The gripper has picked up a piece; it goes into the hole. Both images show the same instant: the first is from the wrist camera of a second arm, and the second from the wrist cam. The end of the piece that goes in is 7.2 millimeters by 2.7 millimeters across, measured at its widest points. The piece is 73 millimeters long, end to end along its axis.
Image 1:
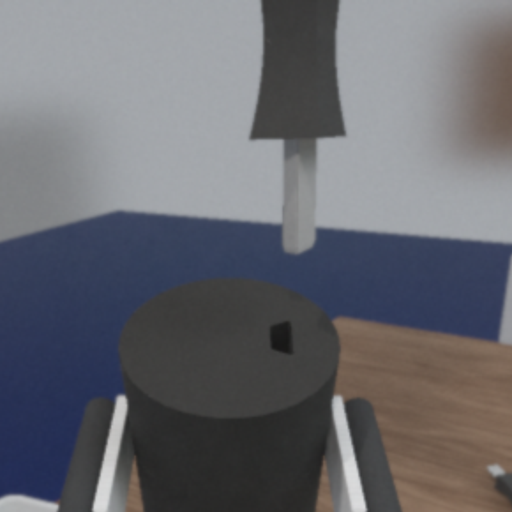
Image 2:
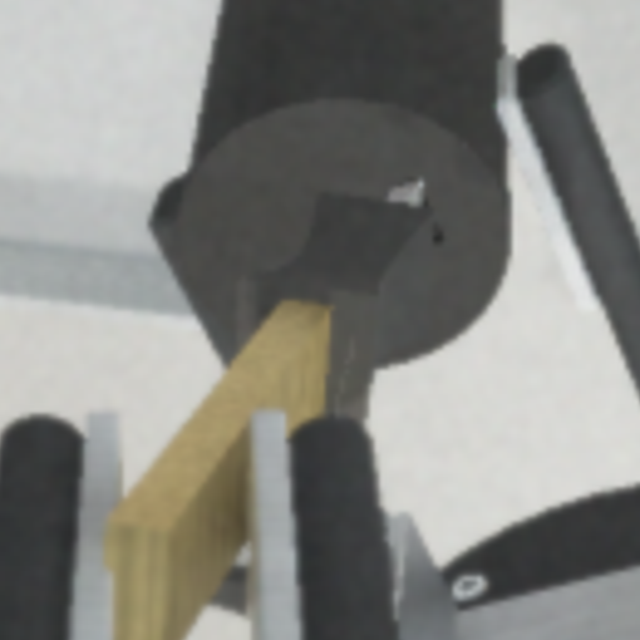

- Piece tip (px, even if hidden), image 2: (405, 217)

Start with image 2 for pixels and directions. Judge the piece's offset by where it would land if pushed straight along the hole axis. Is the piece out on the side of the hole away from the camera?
No

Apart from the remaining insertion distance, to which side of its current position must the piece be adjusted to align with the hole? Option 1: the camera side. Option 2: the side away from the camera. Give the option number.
2

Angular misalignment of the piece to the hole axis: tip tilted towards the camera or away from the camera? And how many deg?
Away, 19°

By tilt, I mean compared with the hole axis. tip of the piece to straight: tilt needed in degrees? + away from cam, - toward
-19°
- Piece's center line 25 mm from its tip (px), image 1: (300, 42)
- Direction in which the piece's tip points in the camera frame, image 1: [0.03, 0.91, 0.41]
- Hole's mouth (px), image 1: (281, 337)
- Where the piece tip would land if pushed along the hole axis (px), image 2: (407, 152)
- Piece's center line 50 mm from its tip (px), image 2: (251, 434)
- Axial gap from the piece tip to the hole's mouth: 10.1 mm
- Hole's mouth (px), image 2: (414, 215)
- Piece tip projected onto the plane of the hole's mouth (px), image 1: (292, 309)
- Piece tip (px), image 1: (297, 249)
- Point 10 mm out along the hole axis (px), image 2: (412, 281)
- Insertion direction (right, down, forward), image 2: [0.09, -0.67, 0.74]
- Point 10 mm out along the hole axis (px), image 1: (285, 277)

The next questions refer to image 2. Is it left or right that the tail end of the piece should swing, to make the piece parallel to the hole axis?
Right

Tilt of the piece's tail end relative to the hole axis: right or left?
Left
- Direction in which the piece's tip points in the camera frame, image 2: [0.27, -0.38, 0.89]

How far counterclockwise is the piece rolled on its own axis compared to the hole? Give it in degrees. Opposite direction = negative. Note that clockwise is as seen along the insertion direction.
-25

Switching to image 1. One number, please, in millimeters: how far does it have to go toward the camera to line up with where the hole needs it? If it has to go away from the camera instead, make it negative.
+6.8 mm

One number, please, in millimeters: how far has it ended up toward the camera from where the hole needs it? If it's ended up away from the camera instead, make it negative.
-6.8 mm

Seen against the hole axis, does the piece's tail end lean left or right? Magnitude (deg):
Left, 4°

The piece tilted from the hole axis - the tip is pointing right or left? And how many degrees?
Right, 4°
